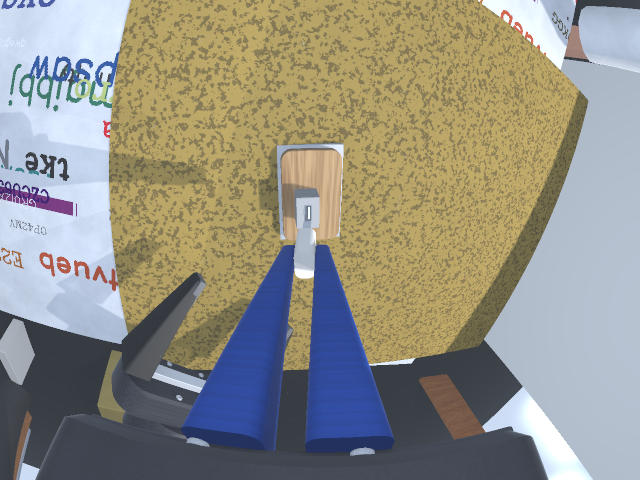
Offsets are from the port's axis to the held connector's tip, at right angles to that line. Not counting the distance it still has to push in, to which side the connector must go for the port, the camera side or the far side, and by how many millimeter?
To the far side, 8.9 mm.

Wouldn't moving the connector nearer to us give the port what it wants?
No

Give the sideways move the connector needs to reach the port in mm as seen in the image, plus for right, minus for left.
+2.6 mm

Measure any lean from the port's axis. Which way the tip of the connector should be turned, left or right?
It should be turned to the left.

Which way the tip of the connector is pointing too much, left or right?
It points too much to the right.

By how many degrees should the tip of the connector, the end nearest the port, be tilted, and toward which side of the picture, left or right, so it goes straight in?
8° to the left
